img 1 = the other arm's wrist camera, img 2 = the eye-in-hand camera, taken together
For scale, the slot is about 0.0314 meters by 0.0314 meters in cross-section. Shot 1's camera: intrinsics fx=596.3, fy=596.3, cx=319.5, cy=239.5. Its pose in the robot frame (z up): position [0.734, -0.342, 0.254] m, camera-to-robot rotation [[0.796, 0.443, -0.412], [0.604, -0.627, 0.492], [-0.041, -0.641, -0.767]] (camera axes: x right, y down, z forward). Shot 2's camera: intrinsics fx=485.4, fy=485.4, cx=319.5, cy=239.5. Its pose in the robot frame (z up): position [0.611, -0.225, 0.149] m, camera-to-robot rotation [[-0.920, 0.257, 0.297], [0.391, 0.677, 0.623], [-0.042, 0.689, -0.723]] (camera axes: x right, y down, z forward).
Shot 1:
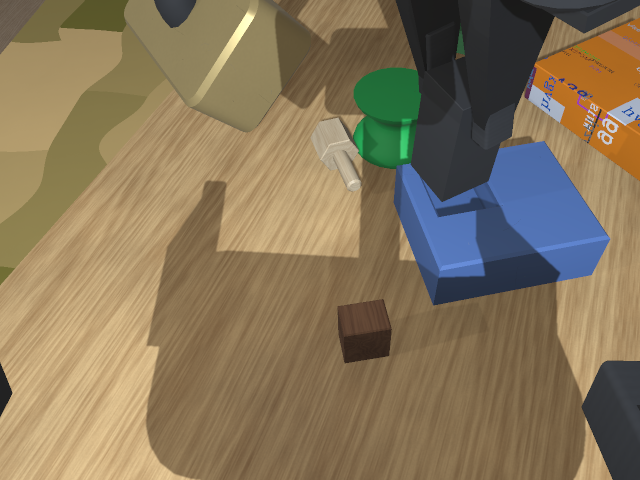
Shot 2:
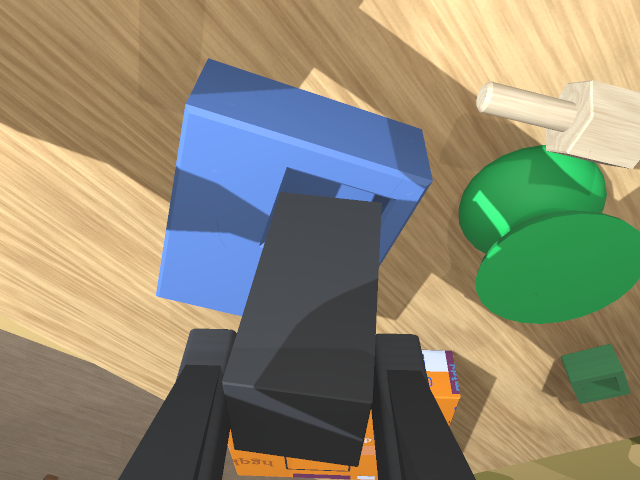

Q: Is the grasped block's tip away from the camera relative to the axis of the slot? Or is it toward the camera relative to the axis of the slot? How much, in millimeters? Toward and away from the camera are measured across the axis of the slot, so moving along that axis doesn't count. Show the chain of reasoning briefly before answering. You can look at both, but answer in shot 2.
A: Shot 2: tip at [328, 234], slot at [324, 224]
Shot 1: tip at [449, 173], slot at [459, 187]
Let g be the gap along the axis, d the offset away from shot 2's camera, and s the offset to the right in shot 2
s ≈ 1.4 mm
In shot 2 it looks 2.8 mm out along the axis: 0.67 g + 0.75 d = 2.8
In shot 1 it looks -6.1 mm across the axis (right is positive): 0.72 d - 0.7 s = -6.1
Solving: g = 12.1 mm, d = -7.1 mm
So: toward, 7.1 mm

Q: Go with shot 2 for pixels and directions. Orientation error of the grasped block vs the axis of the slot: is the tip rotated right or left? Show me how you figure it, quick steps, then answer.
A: Tip at [328, 234]
50 mm back along its center line: [301, 392]
If it were straight, that would be at [321, 396]
The difference has a component of 19.5 px left
At about 4.78 px/mm, that's 19.5 / 4.78 = 4.1 mm
Its tail end leans asin(4.1 / 50) = 5° that way, so its tip points right
So: right

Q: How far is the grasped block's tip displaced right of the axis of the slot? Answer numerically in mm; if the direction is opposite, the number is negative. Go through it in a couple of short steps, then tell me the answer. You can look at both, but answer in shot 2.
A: Tip at [328, 234], slot at [324, 224]
Gap along the axis ≈ 12.3 mm
Pushed straight in, it lands at [329, 207]
Its miss has a component of 4.4 px right
Scale that way ≈ 3.25 px/mm
Offset = 4.4 / 3.25 = 1.4 mm
So: 1.4

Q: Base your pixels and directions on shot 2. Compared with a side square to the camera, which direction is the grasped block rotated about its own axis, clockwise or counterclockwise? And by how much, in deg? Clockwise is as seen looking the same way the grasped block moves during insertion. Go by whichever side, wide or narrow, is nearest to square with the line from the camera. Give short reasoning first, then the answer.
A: Across its tip, its midline runs from [281, 229] to [375, 239]
Square to the camera, that would run from [281, 226] to [375, 242]
So it's rolled about 4° counterclockwise
So: counterclockwise, 4°

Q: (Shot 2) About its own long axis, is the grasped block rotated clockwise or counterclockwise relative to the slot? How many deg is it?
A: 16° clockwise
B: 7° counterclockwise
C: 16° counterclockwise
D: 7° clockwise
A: C

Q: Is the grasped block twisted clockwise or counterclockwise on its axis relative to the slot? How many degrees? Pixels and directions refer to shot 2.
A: counterclockwise, 16°

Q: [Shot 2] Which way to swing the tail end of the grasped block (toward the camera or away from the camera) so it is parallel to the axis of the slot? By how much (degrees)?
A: away, 1°
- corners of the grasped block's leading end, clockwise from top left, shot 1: [410, 165], [455, 146], [488, 181], [441, 202]
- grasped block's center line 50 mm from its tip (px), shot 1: [467, 94]
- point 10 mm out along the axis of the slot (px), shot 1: [462, 173]
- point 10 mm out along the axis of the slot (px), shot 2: [323, 246]
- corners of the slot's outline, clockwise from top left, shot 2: [290, 171], [391, 201], [352, 268], [263, 245]
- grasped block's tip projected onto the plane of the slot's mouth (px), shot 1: [445, 190]

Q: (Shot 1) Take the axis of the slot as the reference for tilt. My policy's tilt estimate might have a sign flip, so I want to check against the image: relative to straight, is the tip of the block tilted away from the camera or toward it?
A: The tip is tilted away from the camera.

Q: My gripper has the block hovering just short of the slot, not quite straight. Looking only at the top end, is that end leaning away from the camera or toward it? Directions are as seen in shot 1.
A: Toward the camera.

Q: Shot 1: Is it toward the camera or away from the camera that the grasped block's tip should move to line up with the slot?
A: away

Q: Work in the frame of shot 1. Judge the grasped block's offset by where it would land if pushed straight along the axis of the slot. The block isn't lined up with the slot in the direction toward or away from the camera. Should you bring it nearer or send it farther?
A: Farther
